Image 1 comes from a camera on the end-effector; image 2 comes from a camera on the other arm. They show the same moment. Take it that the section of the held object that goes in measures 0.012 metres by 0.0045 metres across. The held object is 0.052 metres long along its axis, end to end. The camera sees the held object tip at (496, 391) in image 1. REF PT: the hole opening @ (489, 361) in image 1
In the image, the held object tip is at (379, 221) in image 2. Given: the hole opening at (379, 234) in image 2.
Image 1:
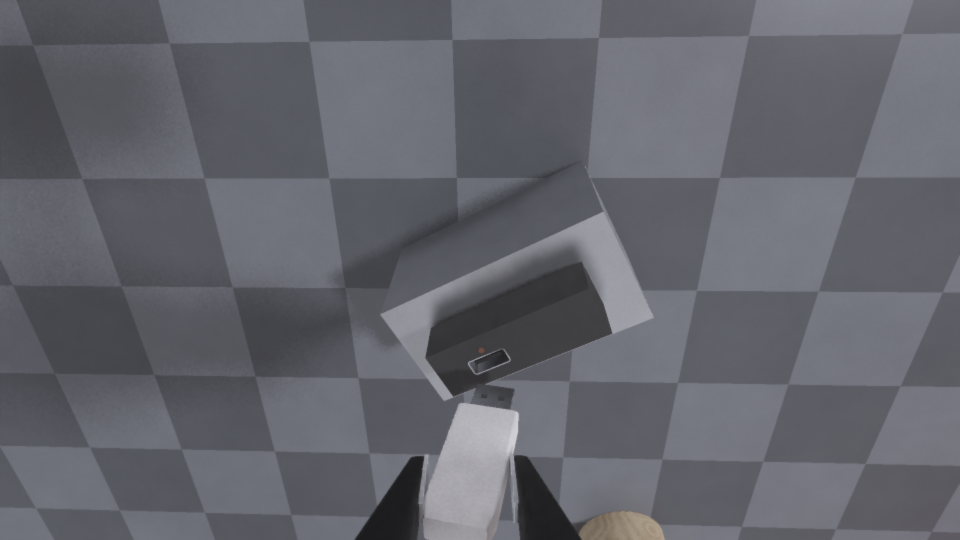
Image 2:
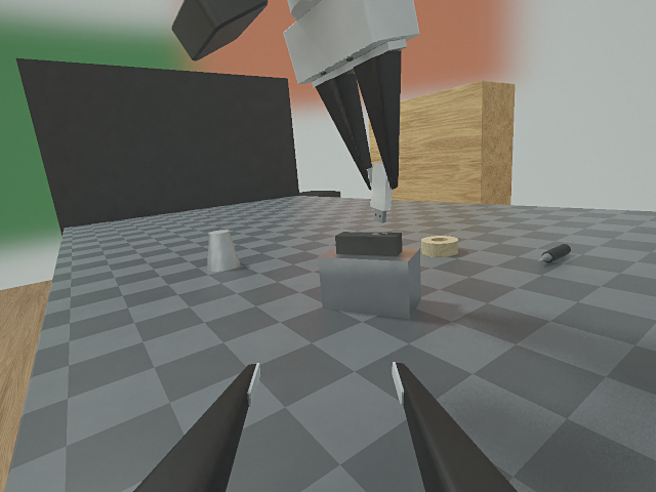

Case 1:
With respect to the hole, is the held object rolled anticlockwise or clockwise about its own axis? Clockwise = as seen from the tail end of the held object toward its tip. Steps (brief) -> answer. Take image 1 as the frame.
Across its tip, its midline runs from (477, 388) to (515, 394)
Matched to the hole, that would run from (479, 395) to (513, 386)
So it's rolled about 28° clockwise
=> Clockwise

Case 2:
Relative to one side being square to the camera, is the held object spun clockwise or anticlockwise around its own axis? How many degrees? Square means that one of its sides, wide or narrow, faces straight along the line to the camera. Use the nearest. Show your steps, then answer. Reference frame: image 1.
Across its tip, its midline runs from (477, 388) to (515, 394)
Square to the camera, that would run from (477, 385) to (514, 397)
So it's rolled about 12° anticlockwise
=> 12° anticlockwise

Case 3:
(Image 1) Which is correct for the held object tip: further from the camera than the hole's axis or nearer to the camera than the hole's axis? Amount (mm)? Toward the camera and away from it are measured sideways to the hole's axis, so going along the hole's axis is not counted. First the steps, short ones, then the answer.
Image 1: tip at (496, 391), hole at (489, 361)
Image 2: tip at (379, 221), hole at (379, 234)
Let g be the gap along the axis, d the offset away from image 1's camera, and s the offset to the right in image 1
s ≈ 2.3 mm
In image 1 it looks 9.1 mm out along the axis: 0.62 g + 0.79 d - 0.01 s = 9.1
In image 2 it looks 11.8 mm out along the axis: 0.98 g + 0.14 d + 0.15 s = 11.8
Solving: g = 11.3 mm, d = 2.7 mm
=> 2.7 mm further

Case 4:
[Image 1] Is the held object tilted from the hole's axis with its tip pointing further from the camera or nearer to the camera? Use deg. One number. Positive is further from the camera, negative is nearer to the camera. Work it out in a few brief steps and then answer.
If it were straight, the held object would be seen about 41° from end-on
It's seen about 41° from end-on
Its tail end leans 41 - 41 = 0°
=> 0

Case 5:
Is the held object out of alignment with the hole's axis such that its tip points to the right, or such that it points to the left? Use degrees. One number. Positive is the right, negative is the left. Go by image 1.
10

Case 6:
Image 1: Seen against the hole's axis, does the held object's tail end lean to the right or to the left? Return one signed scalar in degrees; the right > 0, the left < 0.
-10

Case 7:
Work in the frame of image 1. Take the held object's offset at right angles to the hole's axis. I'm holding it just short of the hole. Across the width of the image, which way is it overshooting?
To the right.

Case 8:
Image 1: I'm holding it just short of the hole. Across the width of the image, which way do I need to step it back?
To the left.
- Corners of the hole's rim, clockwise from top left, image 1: (468, 362), (502, 348), (510, 360), (476, 374)
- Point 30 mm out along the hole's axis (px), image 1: (487, 428)
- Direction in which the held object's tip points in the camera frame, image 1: [0.22, -0.45, 0.86]
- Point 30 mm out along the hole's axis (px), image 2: (378, 201)
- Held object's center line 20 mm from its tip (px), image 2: (380, 199)
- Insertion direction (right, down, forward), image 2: [0.08, 0.97, 0.23]
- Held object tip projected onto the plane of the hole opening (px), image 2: (380, 233)
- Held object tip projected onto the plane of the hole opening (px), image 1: (496, 368)
